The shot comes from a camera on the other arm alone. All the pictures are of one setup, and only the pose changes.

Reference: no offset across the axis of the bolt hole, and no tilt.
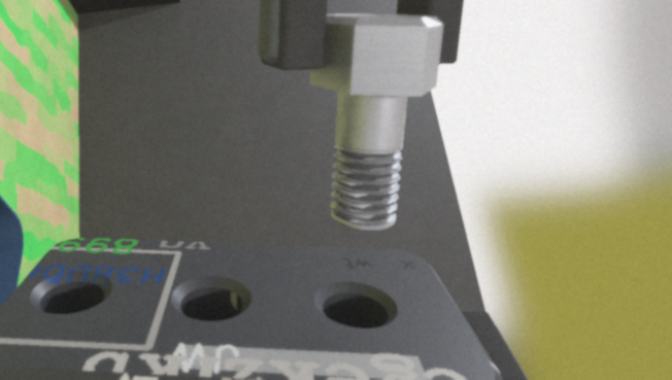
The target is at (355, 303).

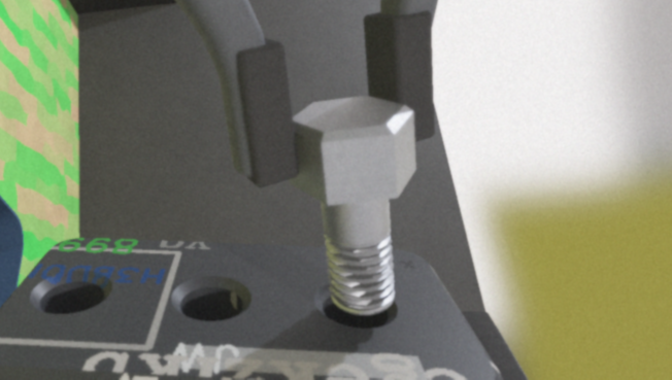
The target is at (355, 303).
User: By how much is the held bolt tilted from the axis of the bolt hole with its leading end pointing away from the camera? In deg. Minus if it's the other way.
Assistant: +7
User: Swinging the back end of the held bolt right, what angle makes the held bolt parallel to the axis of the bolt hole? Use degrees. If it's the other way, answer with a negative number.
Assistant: +8

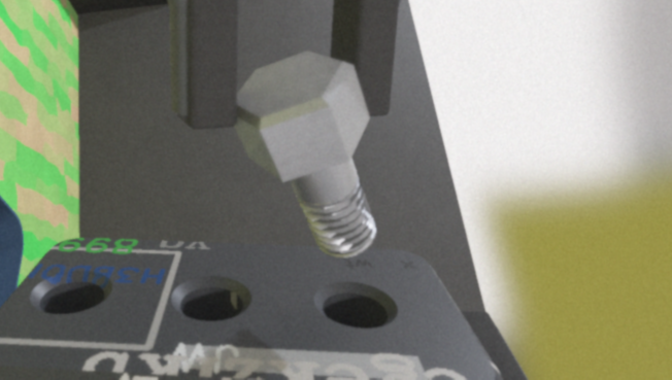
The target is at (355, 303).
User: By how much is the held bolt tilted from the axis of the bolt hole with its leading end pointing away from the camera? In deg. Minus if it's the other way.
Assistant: +24
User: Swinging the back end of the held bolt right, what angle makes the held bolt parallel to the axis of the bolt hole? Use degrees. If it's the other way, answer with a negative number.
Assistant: +18

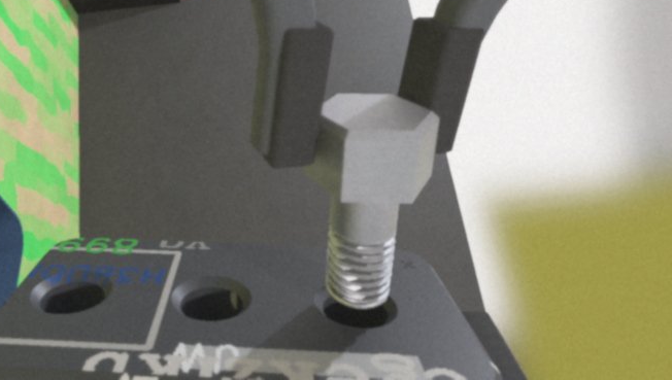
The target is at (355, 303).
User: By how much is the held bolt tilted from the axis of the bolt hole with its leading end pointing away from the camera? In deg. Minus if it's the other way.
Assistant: +9

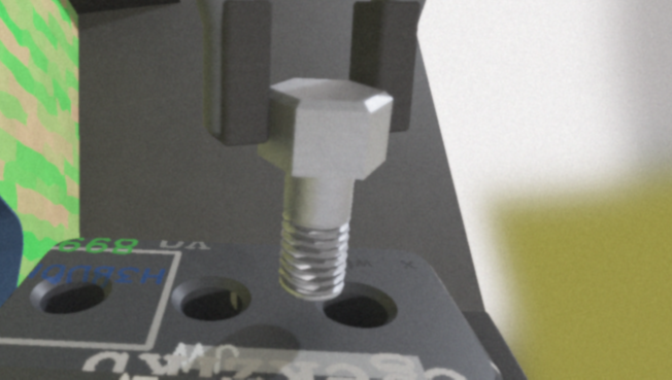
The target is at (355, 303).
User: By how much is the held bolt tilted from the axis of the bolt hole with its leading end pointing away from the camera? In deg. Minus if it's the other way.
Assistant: +2
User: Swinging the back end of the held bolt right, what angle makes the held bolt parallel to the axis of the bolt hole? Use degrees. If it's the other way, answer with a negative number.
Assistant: -1

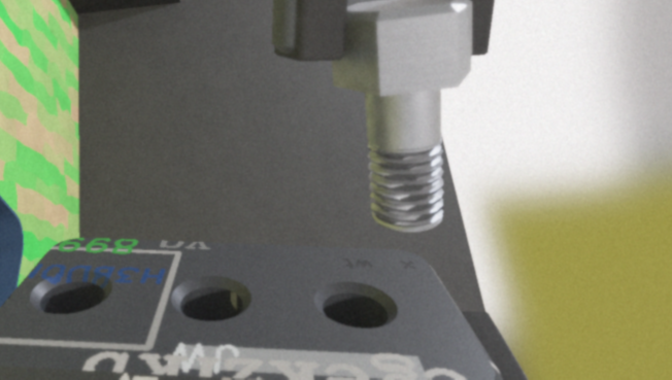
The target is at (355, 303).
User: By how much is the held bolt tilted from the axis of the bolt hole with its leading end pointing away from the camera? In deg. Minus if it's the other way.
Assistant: +5
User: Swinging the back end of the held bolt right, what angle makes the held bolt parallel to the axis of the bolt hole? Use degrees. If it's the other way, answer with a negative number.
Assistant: +7

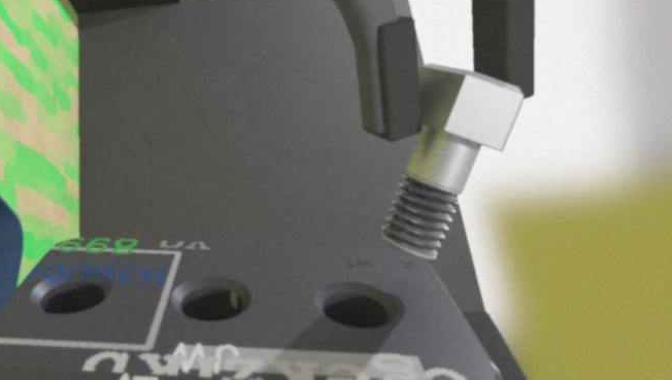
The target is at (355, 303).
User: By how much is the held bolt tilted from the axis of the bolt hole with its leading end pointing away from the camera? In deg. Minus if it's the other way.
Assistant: -13
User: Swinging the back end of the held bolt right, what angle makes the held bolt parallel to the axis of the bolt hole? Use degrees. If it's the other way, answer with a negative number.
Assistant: -15
